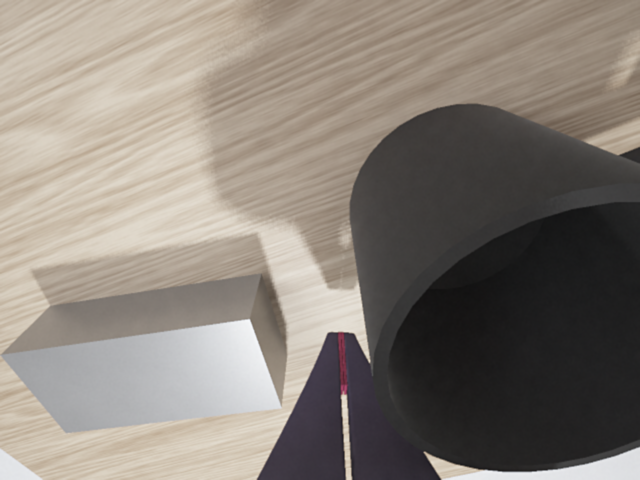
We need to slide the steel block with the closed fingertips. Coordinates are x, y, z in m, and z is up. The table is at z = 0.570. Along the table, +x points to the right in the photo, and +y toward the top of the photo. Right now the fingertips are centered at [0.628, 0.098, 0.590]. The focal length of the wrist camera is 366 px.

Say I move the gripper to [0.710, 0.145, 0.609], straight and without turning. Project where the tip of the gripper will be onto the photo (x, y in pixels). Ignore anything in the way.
[578, 275]

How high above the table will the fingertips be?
0.039 m

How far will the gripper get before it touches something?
About 0.015 m

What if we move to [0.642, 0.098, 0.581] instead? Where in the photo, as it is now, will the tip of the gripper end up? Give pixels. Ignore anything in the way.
[368, 322]
